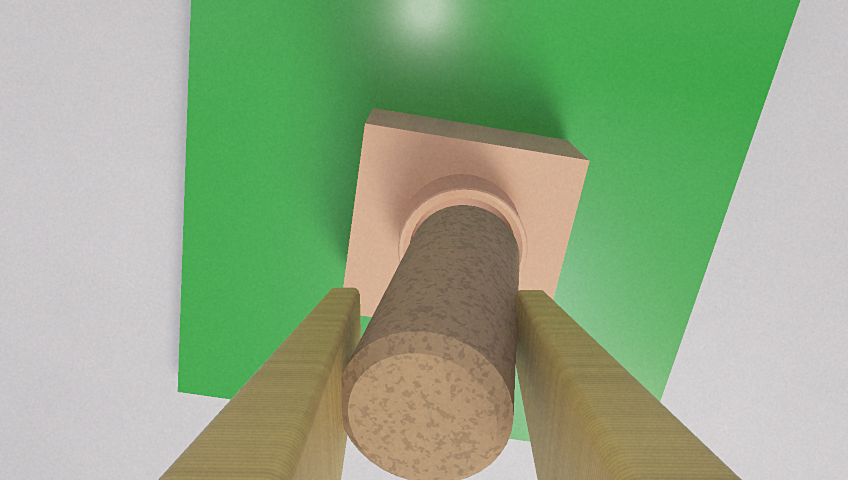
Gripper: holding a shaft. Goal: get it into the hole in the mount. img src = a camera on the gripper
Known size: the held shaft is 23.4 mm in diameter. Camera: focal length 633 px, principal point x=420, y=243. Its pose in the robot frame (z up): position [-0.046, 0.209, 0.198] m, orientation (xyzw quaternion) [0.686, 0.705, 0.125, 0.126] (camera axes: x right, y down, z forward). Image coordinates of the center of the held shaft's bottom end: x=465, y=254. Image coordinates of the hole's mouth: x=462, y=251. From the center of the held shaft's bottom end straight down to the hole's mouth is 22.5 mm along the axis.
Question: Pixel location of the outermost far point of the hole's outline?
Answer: x=470, y=298
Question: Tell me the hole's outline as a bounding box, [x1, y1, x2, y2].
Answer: [409, 199, 516, 299]
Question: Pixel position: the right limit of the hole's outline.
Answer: x=515, y=242
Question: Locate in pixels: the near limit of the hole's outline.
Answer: x=454, y=200
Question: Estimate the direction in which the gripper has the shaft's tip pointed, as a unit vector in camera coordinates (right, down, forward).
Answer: [0.16, -0.34, 0.93]
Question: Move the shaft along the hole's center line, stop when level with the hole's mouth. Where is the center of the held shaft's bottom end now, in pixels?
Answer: x=459, y=221
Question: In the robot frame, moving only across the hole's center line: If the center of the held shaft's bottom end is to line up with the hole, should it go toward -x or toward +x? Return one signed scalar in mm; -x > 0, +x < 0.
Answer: -7.9
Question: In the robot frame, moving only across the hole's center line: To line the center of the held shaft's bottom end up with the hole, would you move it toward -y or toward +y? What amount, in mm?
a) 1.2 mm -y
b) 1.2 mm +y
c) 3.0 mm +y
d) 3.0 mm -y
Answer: b
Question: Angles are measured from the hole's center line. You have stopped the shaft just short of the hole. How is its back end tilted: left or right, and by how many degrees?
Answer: Left, 9°
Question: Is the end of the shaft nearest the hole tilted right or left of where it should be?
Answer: right
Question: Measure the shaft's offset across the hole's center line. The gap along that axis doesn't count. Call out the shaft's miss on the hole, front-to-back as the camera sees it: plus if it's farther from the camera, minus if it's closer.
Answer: -8.0 mm
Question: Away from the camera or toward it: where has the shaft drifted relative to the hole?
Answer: Toward it
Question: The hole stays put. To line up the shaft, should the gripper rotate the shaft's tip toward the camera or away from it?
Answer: Rotate the tip 2° toward the camera.
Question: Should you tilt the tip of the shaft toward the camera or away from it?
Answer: toward
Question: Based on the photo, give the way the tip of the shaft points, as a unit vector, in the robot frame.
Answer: [0.00, 0.15, -0.99]
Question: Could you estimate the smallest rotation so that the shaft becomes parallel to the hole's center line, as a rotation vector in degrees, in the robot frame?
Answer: [-9, 0, 0]
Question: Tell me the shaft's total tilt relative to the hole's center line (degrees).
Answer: 9°
